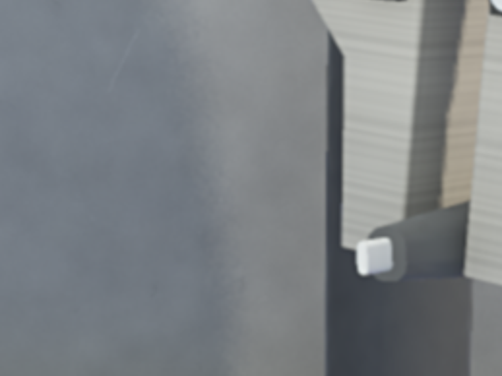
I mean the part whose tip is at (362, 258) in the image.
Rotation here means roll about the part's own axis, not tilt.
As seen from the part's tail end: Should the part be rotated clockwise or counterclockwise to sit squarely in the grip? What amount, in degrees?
10° counterclockwise
